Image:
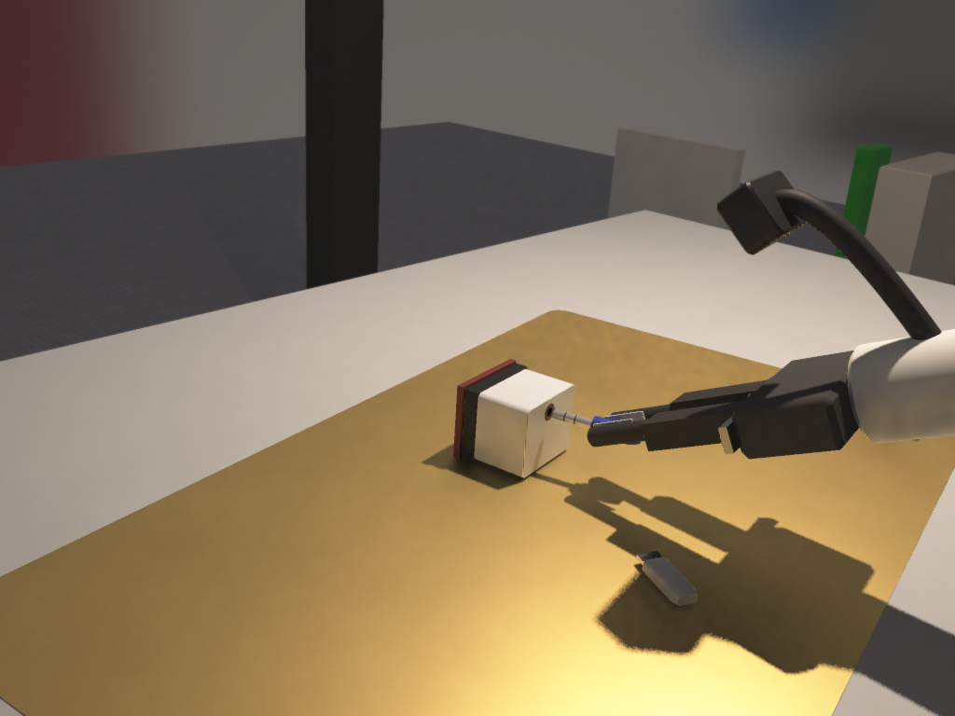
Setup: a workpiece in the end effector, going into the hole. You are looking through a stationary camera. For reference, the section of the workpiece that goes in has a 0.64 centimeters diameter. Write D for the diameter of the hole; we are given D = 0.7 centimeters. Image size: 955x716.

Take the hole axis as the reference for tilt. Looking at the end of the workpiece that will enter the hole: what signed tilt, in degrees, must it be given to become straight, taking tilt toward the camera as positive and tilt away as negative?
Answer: -6°
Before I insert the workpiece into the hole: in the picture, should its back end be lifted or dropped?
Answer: Dropped
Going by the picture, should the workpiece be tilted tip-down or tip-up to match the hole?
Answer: tip-up
